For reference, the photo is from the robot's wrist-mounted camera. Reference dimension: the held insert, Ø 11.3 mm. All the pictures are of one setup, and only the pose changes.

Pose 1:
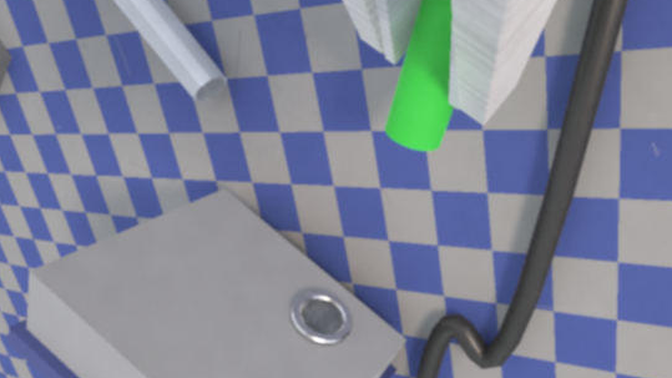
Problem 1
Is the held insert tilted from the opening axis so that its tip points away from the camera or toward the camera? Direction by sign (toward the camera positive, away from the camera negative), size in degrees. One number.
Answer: 2
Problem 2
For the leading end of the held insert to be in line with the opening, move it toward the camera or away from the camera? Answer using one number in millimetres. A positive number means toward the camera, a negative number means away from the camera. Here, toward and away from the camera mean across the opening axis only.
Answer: -5.6
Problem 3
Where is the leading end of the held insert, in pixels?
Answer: x=412, y=135

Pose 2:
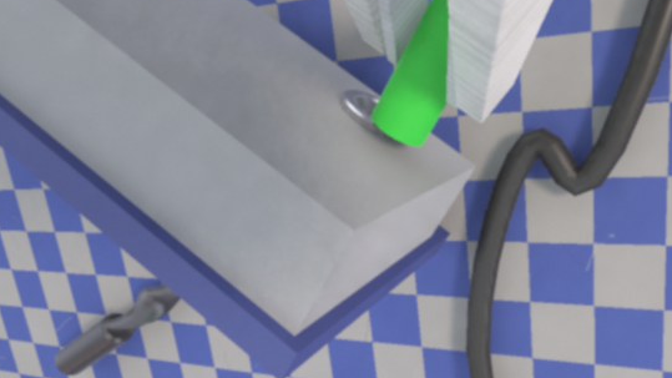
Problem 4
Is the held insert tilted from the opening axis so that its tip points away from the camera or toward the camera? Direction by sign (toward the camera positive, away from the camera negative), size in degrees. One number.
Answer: 0
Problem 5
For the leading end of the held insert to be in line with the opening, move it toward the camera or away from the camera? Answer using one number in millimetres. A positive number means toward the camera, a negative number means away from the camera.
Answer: -11.6
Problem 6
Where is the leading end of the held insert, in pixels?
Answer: x=397, y=129

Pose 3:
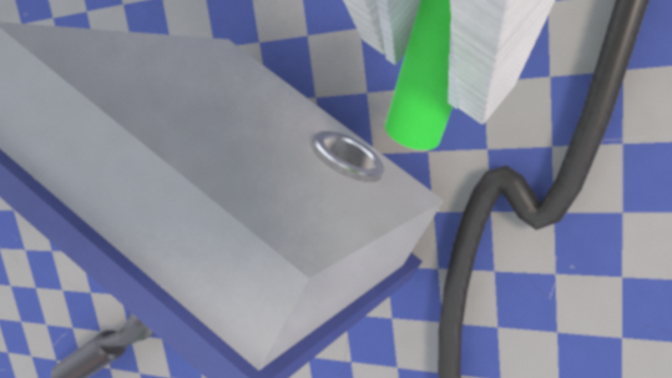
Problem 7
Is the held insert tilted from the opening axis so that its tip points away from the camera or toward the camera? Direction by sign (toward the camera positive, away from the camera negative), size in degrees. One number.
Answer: -13
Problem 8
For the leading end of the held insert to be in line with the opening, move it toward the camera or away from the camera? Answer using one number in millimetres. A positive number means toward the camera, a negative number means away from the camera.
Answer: -11.3
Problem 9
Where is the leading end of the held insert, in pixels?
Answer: x=412, y=132

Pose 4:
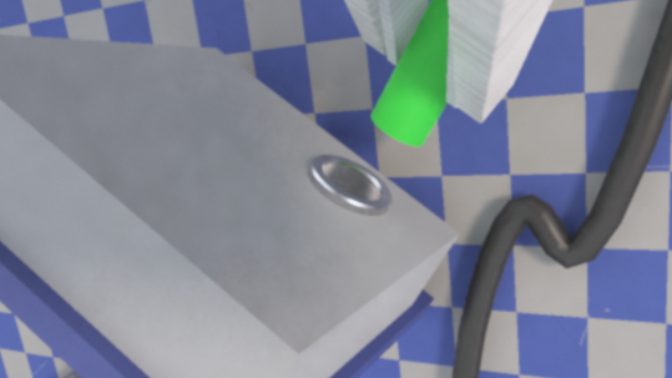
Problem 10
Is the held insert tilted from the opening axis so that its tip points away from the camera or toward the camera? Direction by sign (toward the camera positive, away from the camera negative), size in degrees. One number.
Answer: 0
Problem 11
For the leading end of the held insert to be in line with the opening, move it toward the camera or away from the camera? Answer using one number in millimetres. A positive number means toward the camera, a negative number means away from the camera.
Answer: 4.3
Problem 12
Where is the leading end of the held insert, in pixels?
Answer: x=397, y=129
